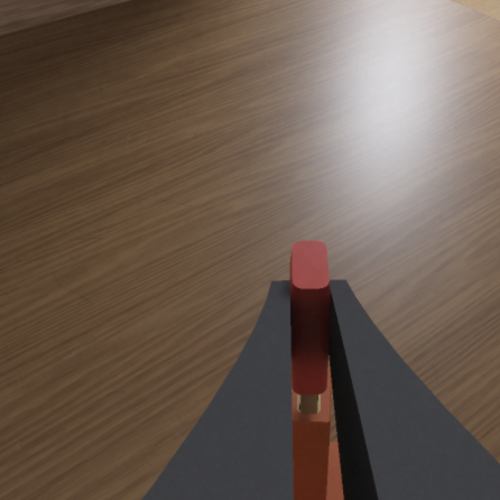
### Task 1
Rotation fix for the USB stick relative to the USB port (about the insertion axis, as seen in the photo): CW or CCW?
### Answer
CW

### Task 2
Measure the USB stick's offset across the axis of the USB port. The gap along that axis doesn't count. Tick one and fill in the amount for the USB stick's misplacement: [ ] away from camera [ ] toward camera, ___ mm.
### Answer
Toward camera, 3.6 mm
